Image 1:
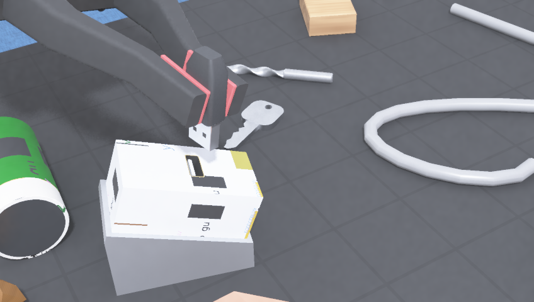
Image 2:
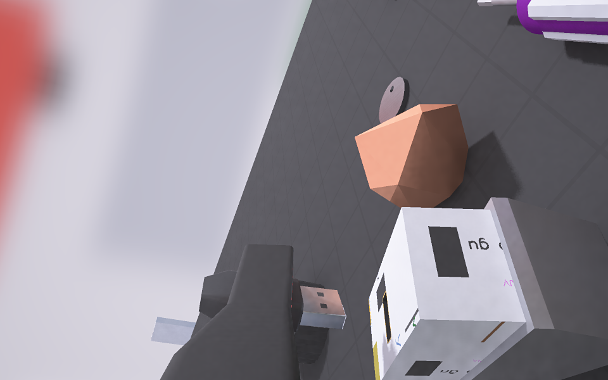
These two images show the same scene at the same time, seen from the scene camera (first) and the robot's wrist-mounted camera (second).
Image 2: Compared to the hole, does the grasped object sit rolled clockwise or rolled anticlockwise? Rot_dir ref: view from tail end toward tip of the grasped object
Anticlockwise
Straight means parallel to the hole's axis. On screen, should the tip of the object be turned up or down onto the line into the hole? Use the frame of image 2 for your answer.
up
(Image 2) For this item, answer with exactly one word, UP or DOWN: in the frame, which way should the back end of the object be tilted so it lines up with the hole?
DOWN
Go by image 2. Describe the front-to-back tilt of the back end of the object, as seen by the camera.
Leaning toward the camera
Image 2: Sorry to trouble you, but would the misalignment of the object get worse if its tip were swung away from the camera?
Yes
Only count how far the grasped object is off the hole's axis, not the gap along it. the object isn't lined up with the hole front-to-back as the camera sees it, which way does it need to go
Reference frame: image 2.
forward, toward the camera
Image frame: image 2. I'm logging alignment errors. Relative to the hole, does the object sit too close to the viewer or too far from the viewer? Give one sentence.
It sits too far from the viewer.
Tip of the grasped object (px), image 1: (203, 142)
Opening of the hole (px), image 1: (194, 165)
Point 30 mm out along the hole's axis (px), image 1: (214, 101)
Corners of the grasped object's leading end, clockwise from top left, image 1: (188, 136), (197, 132), (218, 147), (209, 151)
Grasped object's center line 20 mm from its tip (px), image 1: (205, 96)
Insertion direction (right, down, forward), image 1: [-0.30, 0.79, 0.53]
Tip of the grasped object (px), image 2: (340, 309)
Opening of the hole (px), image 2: (386, 316)
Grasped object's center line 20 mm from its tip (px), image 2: (268, 301)
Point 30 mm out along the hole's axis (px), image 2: (277, 314)
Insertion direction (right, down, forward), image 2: [1.00, 0.03, 0.02]
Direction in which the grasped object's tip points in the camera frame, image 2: [0.97, 0.16, 0.19]
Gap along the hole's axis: 0.013 m
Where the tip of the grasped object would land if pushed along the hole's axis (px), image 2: (386, 310)
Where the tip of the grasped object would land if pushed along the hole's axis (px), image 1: (195, 168)
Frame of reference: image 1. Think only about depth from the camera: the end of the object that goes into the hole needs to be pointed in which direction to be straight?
Toward the camera
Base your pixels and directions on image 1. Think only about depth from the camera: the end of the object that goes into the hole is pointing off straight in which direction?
Away from the camera
